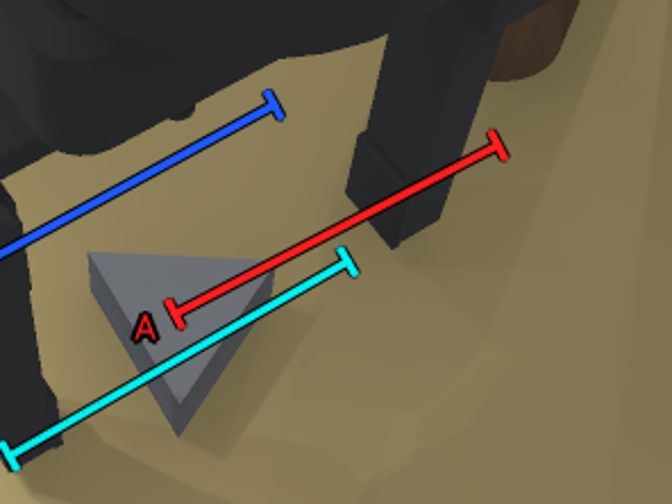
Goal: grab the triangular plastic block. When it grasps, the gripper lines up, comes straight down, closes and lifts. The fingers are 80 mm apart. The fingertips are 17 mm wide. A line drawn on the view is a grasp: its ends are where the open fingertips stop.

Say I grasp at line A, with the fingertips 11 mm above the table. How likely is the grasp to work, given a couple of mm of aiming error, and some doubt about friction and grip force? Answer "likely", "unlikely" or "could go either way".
unlikely
